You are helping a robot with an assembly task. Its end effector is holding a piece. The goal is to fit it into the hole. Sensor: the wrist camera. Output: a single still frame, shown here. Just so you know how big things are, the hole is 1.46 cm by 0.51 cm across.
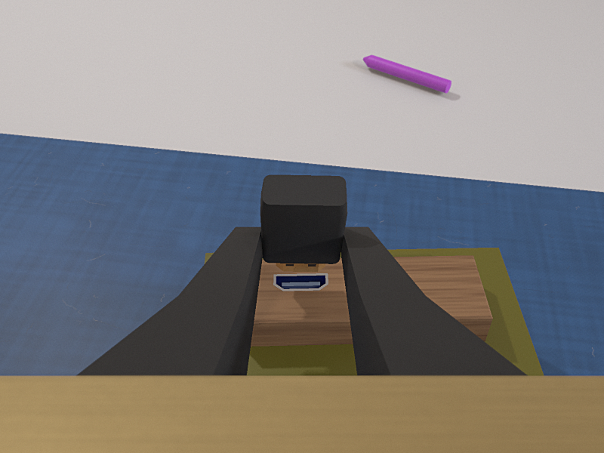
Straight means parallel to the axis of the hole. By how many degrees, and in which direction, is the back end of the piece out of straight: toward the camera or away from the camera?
16°, toward the camera
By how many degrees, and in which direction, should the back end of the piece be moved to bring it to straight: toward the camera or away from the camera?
16°, away from the camera
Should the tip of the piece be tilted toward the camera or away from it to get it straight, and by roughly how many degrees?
Toward the camera, 16°
